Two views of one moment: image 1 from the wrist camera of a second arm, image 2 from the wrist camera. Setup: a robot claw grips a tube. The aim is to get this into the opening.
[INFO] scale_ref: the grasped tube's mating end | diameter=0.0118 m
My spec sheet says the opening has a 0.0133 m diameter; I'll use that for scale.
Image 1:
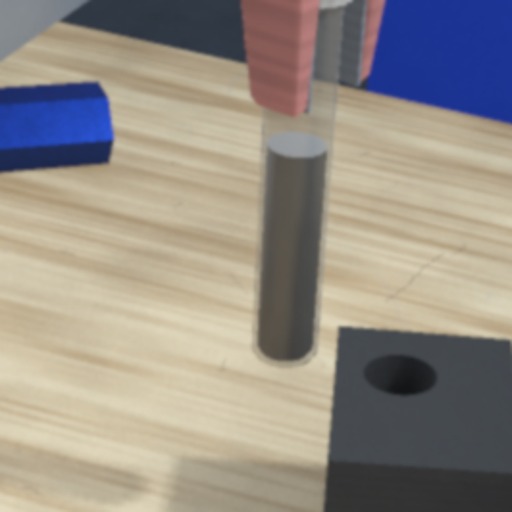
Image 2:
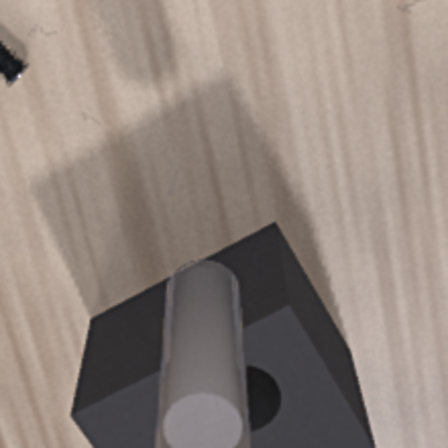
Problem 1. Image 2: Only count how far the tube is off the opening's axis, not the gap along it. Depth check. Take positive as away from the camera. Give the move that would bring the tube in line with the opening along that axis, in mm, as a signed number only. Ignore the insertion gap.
+20.5
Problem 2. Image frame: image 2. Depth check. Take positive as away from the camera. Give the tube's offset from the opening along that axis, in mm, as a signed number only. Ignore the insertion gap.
-20.5
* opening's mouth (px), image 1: (400, 374)
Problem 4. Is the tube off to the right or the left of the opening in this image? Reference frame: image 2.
The left
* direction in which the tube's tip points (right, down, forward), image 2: [0.00, -0.43, 0.90]
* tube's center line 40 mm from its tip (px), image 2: (202, 423)
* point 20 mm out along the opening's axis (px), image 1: (411, 278)
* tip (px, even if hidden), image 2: (203, 290)
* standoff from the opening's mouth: 0.1 mm
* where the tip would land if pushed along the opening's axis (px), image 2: (203, 290)
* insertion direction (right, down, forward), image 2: [0.00, -0.43, 0.90]
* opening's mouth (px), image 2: (242, 399)
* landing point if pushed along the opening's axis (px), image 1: (284, 352)
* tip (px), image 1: (284, 351)
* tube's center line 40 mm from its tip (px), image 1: (297, 150)
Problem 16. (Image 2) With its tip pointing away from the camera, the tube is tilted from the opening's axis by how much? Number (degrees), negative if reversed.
0
